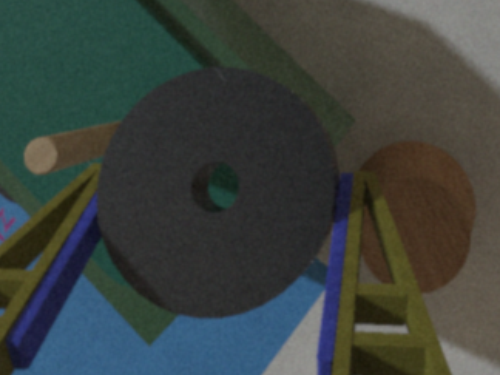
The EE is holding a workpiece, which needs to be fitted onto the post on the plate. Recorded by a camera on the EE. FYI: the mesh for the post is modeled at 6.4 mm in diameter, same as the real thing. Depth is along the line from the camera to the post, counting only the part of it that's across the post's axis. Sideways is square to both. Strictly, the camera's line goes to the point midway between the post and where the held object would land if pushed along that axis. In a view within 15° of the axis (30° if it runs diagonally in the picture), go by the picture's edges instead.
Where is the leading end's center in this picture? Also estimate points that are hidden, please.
(230, 184)

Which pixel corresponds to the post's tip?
(41, 156)

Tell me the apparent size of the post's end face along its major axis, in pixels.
38

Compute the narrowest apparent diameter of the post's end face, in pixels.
35

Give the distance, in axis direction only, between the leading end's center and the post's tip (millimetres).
11.5

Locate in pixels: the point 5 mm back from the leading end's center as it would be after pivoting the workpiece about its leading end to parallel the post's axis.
(221, 190)

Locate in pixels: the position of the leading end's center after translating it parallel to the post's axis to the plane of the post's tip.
(246, 173)

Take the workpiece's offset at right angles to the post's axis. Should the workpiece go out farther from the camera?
Yes
